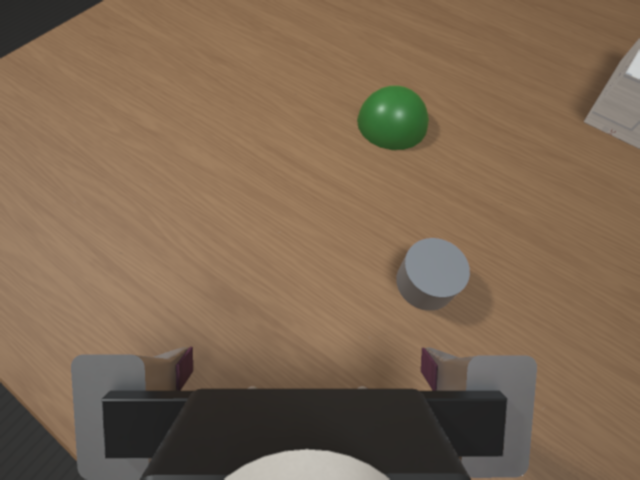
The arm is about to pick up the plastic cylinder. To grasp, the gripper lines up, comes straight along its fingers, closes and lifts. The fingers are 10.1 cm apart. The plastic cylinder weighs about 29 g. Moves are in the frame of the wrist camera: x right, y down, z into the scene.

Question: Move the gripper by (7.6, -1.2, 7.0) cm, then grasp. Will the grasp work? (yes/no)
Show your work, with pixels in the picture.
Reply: Open fingertips: (351, 304) and (510, 305)
Their height above the table: 0.9 cm
Way in: clear.
The fingers overlap it by 0.9 cm from their tips.
They only catch its edge, so the first finger pushes it aside.
Answer: no

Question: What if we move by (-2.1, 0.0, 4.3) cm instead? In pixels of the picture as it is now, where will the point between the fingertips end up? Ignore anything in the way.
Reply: (273, 335)

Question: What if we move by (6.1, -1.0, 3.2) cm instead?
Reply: (424, 320)

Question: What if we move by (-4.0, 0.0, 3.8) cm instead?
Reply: (236, 337)

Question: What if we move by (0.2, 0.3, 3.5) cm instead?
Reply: (313, 343)
